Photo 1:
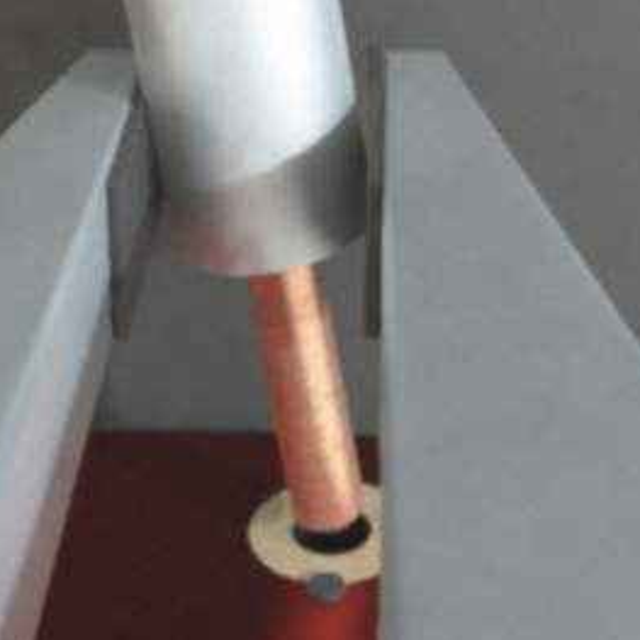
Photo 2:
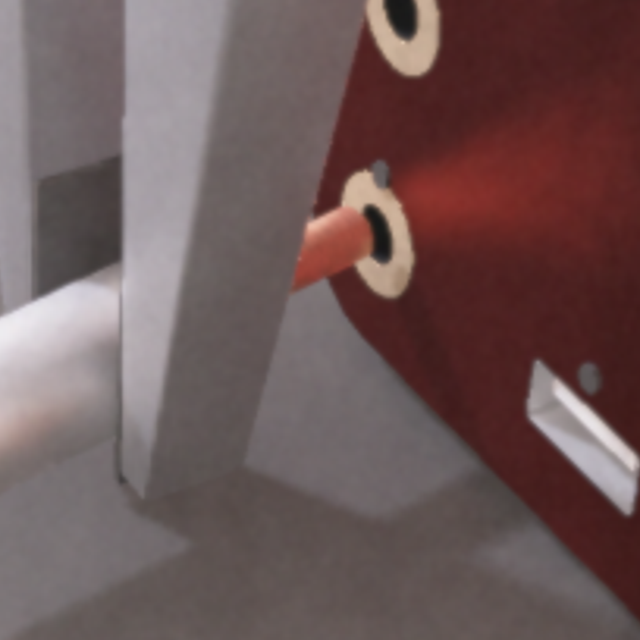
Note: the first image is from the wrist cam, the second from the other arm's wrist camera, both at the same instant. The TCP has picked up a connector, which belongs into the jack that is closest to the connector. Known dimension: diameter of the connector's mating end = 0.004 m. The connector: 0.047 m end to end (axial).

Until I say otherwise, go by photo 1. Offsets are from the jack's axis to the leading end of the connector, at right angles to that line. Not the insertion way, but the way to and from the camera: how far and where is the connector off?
1.0 mm too close to the camera
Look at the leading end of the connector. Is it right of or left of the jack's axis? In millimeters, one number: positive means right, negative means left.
-0.1
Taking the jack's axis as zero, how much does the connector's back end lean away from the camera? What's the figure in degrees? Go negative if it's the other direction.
1
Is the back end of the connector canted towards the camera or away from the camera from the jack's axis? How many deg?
Away, 1°
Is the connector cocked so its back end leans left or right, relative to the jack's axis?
Left
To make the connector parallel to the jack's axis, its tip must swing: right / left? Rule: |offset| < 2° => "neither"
Left
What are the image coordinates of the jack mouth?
x=331, y=530
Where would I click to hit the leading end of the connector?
x=330, y=516
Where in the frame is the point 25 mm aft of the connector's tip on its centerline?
x=252, y=104
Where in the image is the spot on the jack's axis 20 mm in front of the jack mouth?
x=331, y=208
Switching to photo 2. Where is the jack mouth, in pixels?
x=377, y=234
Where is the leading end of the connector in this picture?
x=359, y=229
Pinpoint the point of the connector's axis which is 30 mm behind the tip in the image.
x=34, y=389
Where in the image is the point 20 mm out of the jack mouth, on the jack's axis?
x=138, y=311
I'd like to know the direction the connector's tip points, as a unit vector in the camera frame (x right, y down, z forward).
[0.77, -0.47, 0.43]
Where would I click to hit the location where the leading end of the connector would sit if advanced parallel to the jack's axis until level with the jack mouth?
x=378, y=223
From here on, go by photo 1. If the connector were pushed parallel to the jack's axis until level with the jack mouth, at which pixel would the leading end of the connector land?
x=330, y=541
